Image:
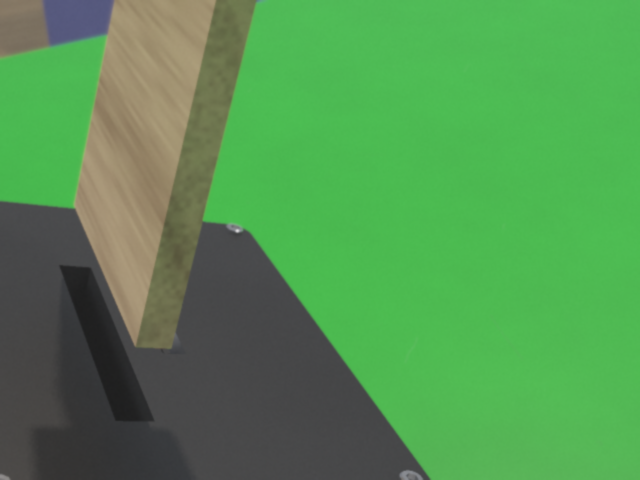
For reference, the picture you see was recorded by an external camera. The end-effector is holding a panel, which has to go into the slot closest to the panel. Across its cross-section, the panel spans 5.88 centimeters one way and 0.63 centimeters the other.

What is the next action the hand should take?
It's lined up and straight, so guide it straight in.

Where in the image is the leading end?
[117, 269]

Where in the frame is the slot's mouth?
[101, 334]

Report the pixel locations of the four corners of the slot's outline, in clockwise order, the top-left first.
[58, 264], [90, 267], [155, 421], [115, 421]

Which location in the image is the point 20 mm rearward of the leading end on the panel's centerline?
[137, 174]

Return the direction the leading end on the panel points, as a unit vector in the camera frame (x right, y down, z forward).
[-0.26, 0.90, 0.36]

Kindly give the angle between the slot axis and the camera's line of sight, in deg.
62

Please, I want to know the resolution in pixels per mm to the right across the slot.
5.2

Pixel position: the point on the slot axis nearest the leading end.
[116, 269]

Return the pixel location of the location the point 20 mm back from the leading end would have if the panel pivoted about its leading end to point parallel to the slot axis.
[138, 174]

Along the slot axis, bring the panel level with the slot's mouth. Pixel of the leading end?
[102, 334]
